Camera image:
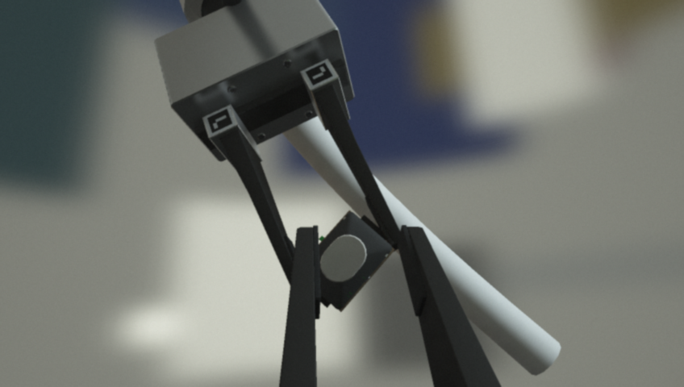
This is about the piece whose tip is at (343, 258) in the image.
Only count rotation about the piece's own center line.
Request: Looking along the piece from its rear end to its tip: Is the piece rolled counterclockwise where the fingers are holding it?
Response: No
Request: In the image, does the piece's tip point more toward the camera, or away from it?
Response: Toward
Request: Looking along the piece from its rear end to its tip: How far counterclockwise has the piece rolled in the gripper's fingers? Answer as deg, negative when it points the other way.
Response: -22
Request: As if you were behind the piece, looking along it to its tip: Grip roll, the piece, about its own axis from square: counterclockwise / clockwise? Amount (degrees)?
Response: Clockwise, 22°
